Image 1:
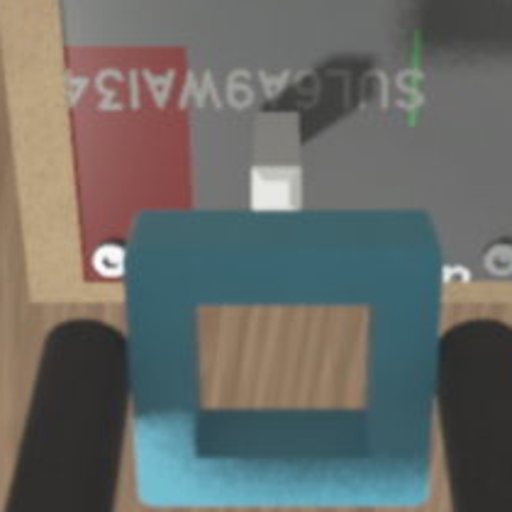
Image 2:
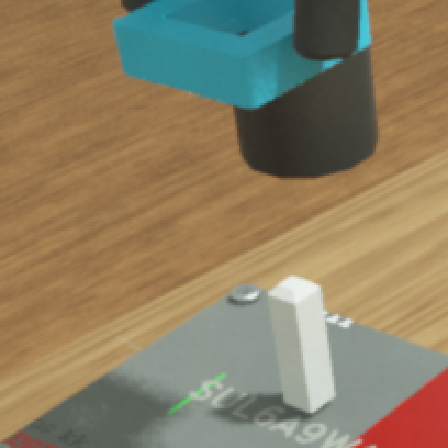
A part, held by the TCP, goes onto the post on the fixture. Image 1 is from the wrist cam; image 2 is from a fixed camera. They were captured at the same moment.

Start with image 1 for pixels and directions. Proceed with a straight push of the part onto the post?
Yes. It's lined up and straight, so guide it straight on.
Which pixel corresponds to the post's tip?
(276, 193)
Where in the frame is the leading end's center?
(283, 338)
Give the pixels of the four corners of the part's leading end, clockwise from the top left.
(132, 208), (433, 208), (417, 454), (148, 454)
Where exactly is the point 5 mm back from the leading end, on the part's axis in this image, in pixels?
(283, 364)
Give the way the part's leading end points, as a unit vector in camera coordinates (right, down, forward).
[0.00, -0.44, 0.90]
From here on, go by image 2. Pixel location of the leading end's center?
(247, 58)
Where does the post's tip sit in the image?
(292, 283)
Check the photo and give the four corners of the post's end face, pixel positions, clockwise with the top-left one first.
(278, 284), (291, 276), (306, 281), (293, 290)
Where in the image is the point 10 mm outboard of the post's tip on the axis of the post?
(285, 233)
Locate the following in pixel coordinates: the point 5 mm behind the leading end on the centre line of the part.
(242, 29)
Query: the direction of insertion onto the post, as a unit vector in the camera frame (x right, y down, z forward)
[0.07, 0.81, 0.58]
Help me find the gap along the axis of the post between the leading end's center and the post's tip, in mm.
43.3 mm
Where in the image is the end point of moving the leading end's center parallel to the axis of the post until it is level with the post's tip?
(281, 287)
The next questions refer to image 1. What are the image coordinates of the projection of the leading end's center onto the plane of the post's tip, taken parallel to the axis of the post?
(282, 179)
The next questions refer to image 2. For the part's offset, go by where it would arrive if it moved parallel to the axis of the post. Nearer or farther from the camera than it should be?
nearer
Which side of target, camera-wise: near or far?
Near.
